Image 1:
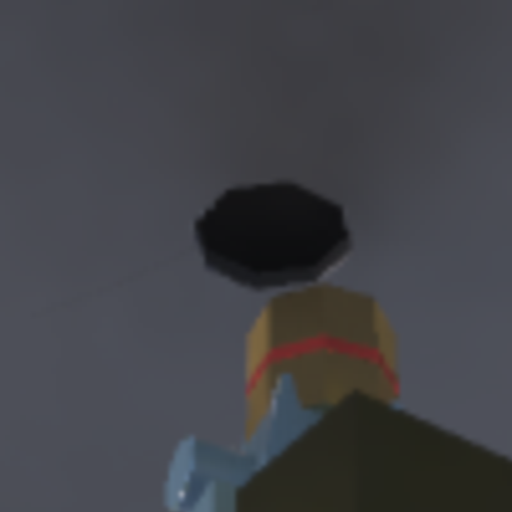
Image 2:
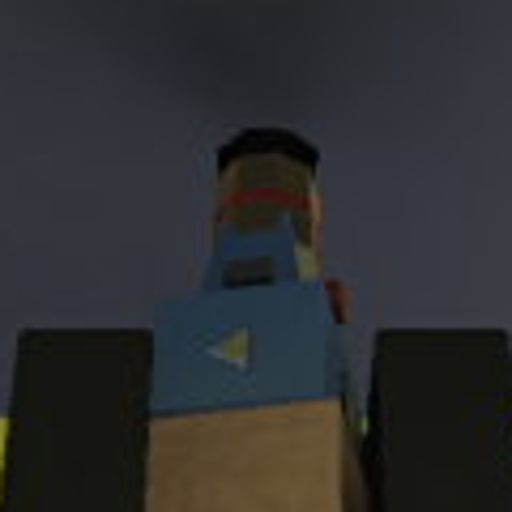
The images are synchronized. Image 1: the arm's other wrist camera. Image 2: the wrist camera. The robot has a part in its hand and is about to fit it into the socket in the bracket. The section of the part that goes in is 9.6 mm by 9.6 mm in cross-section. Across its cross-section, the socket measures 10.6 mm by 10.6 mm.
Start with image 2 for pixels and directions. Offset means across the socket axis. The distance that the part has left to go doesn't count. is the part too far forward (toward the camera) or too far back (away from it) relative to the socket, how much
too far forward, 4.2 mm
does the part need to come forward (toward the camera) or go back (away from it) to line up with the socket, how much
back, 4.2 mm
